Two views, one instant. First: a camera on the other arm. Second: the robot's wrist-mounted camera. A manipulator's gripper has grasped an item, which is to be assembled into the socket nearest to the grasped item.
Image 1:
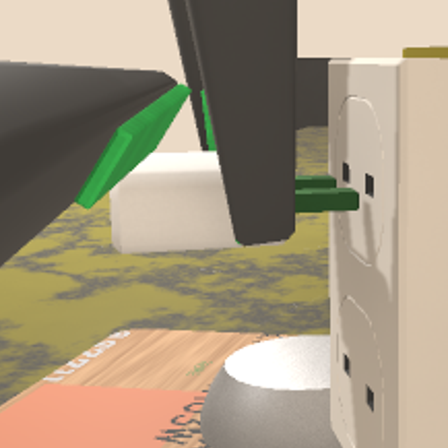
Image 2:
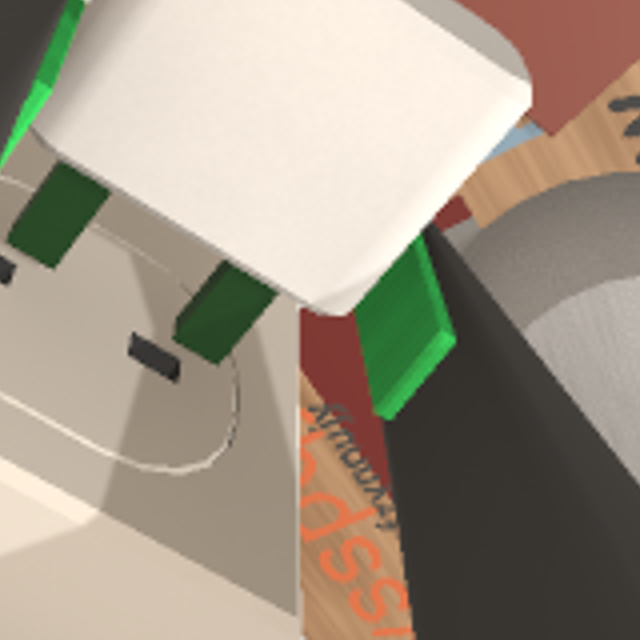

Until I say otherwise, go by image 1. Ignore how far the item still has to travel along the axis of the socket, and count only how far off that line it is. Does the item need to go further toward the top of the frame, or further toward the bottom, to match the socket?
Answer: Further toward the top

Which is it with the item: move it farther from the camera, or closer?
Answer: Move it closer to the camera, 4 mm.
